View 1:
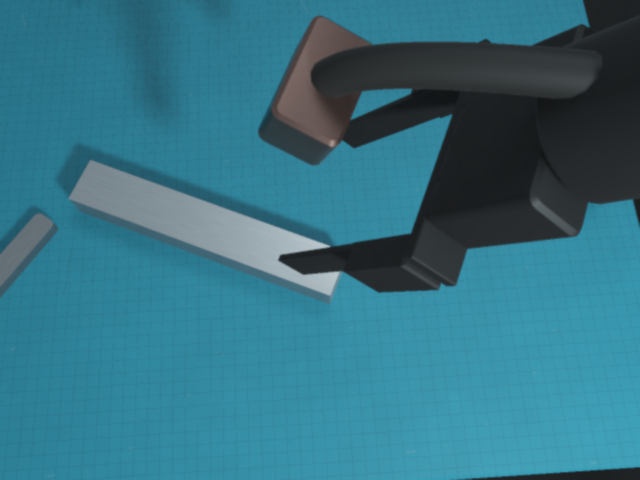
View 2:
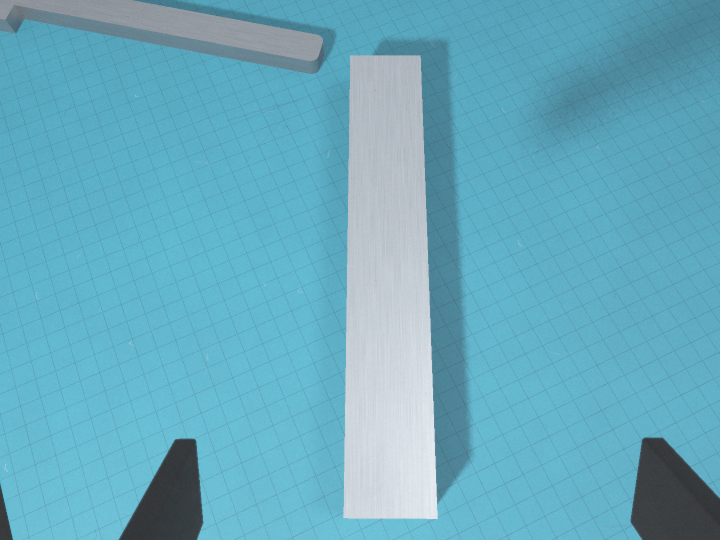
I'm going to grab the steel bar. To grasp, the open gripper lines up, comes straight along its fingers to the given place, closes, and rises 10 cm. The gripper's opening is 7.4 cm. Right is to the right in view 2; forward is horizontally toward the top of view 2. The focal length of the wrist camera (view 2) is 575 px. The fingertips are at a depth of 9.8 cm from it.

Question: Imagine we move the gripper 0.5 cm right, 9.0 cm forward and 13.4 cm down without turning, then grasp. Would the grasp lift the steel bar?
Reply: Yes

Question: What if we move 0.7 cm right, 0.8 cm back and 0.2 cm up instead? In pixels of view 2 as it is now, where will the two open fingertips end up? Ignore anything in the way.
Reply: (238, 531) and (690, 529)

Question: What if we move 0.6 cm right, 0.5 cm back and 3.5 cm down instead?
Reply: (267, 503) and (595, 502)

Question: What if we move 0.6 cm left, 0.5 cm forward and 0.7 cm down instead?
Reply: (179, 453) and (577, 452)

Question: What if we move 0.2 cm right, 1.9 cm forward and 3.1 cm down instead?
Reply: (252, 391) and (570, 390)

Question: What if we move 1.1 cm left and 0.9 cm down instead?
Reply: (155, 479) and (554, 478)

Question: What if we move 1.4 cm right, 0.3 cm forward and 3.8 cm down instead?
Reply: (304, 463) and (618, 462)

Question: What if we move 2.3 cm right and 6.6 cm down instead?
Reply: (343, 478) and (607, 477)
